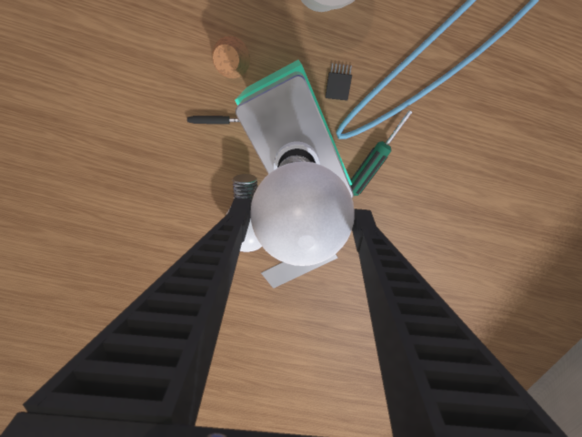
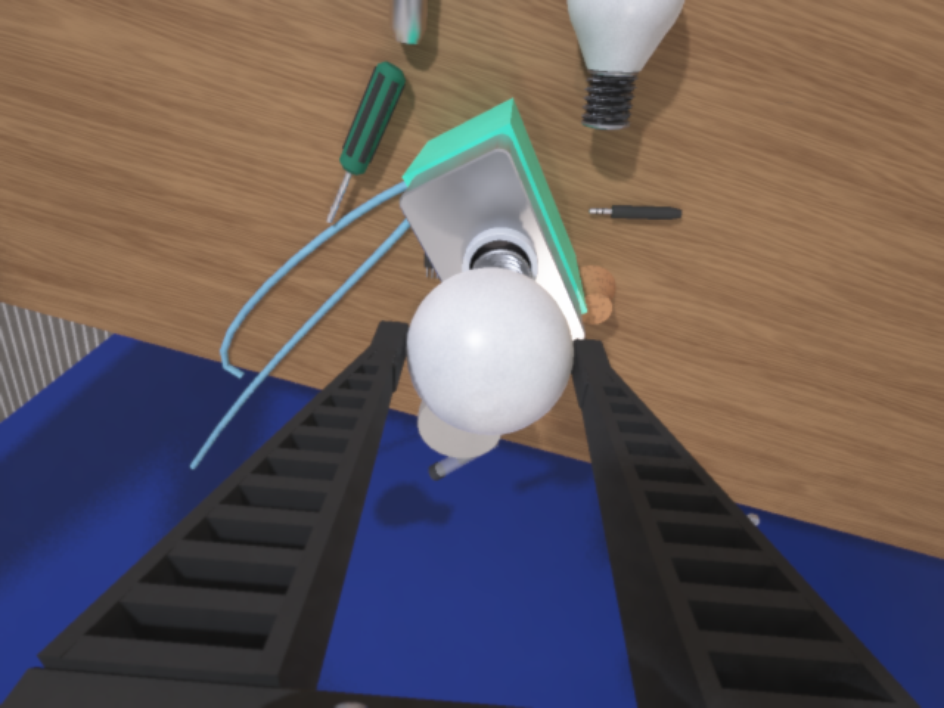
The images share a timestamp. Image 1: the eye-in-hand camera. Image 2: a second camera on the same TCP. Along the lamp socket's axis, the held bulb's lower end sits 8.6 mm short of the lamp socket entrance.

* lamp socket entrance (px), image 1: (296, 167)
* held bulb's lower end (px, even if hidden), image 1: (295, 172)
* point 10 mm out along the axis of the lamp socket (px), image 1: (297, 172)
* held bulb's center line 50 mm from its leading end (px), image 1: (301, 206)
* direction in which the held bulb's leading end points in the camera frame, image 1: [-0.04, -0.49, 0.87]
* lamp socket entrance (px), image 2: (500, 270)
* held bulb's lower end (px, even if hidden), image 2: (501, 277)
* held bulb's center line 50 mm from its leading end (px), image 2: (491, 338)
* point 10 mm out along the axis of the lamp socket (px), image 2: (499, 280)
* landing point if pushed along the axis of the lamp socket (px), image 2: (502, 268)
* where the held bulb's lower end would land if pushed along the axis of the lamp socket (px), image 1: (295, 168)

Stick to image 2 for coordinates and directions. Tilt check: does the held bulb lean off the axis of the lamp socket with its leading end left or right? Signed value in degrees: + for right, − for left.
2

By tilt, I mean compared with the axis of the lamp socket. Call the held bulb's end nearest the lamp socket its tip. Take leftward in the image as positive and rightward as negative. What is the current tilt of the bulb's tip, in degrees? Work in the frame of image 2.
-2°

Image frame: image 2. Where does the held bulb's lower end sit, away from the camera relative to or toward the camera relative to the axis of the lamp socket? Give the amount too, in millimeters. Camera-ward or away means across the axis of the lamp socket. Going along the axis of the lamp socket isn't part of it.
toward, 1 mm

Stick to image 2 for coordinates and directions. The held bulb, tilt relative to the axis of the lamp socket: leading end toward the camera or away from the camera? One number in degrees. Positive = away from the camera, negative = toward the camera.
1

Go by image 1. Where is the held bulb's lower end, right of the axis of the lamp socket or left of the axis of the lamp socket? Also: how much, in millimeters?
left, 1 mm
